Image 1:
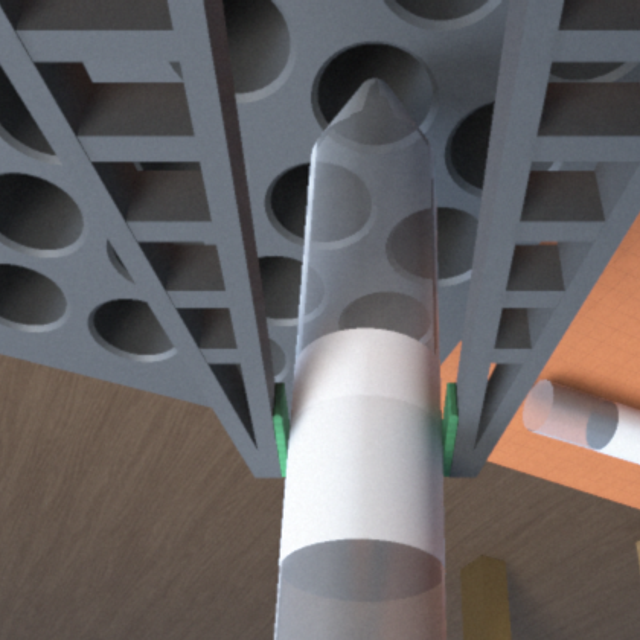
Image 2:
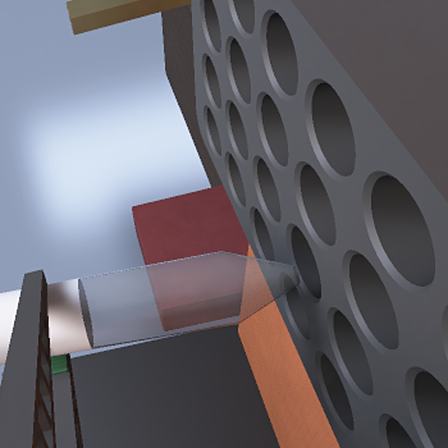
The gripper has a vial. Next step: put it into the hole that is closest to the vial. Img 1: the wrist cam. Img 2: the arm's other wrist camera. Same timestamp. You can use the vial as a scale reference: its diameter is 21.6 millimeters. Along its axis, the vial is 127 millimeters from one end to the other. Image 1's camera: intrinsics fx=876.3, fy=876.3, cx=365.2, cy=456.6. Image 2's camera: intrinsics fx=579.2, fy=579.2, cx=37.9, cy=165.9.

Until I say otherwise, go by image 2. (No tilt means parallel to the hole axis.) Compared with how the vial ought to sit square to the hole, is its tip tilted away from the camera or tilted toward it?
Toward it
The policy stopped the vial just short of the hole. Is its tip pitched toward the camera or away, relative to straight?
Its tip is pitched toward the camera.
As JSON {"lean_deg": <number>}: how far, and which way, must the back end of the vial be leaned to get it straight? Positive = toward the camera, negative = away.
{"lean_deg": 2}
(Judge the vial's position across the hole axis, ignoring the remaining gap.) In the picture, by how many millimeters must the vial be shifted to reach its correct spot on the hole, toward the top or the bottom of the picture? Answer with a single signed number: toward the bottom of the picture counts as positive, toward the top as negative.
-3.0 mm
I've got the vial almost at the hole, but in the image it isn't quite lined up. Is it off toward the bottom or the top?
bottom
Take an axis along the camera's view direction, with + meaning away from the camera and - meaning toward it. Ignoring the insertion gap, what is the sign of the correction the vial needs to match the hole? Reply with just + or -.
+
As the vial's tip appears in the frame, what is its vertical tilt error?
Tip tilted down
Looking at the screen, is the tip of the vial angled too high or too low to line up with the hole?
Too low
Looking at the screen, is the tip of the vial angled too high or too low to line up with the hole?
Too low
